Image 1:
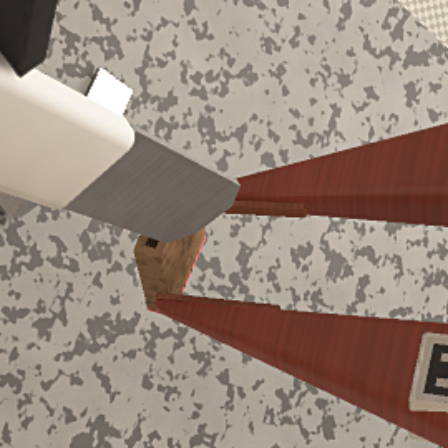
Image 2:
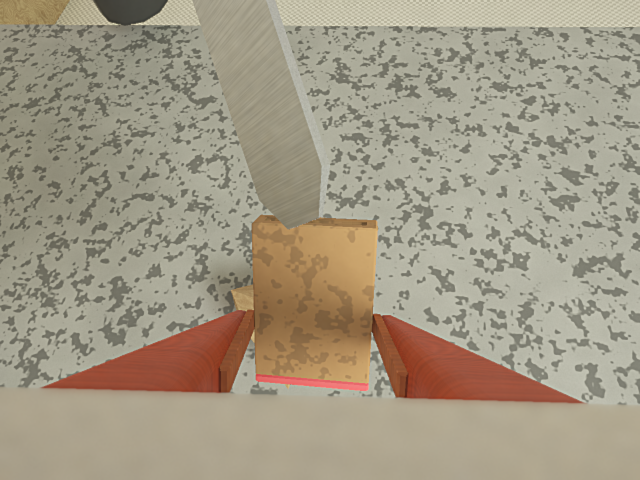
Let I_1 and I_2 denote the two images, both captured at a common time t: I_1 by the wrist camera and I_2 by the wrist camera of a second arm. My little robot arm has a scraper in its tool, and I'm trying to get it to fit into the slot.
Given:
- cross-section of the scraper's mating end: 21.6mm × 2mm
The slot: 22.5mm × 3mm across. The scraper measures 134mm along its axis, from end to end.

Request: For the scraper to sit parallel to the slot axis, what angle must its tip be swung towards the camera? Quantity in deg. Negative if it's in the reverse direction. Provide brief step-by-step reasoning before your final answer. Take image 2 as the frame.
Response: If it were straight, the scraper would be seen about 75° from end-on
It's seen about 92° from end-on
Its rear end leans 92 - 75 = 17° farther from the camera, so its tip points closer to the camera
Answer: -17

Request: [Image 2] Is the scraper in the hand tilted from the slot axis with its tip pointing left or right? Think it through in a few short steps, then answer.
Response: Tip at x=304, y=223
30 mm back along its center line: x=255, y=75
If it were straight, that would be at x=306, y=56
The difference has a component of 54.2 px left
At about 5.47 px/mm, that's 54.2 / 5.47 = 9.9 mm
Its rear end leans asin(9.9 / 30) = 19° that way, so its tip points right
Answer: Right

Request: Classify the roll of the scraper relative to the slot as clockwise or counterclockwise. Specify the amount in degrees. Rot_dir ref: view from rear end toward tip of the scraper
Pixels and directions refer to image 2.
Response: 41° clockwise

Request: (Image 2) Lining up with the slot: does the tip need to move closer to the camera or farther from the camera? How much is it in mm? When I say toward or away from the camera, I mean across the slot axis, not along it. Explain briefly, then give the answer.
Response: Image 2: tip at x=304, y=223, slot at x=315, y=221
Image 1: tip at x=213, y=217, slot at x=166, y=208
Let g be the gap along the axis, d the offset away from image 2's camera, and s the offset to the right in image 2
s ≈ -2.3 mm
In image 2 it looks -0.5 mm out along the axis: 0.97 g + 0.26 d = -0.5
In image 1 it looks 10.8 mm across the axis (right is positive): -0.93 d + 0.37 s = 10.8
Solving: g = 2.8 mm, d = -12.5 mm
Answer: 12.5 mm farther
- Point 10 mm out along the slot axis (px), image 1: x=163, y=189
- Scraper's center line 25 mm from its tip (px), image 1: x=170, y=199
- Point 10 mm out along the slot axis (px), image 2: x=316, y=176
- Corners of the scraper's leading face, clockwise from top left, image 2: x=288, y=229, x=318, y=217, x=322, y=216, x=292, y=228
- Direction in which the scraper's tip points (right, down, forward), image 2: [0.32, 0.95, 0.00]
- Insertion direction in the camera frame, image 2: [-0.02, 0.95, 0.30]
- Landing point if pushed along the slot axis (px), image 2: x=304, y=237
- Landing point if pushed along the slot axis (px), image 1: x=214, y=223

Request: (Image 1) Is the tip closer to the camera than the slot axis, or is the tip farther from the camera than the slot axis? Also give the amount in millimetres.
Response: 6.2 mm closer

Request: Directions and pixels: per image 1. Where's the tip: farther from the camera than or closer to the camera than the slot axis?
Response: Closer

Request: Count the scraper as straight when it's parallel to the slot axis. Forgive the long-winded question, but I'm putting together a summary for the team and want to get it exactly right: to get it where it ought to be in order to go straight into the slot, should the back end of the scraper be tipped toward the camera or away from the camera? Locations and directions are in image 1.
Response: Away

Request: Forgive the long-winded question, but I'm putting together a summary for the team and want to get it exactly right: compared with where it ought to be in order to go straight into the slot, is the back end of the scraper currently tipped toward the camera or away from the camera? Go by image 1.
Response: Toward
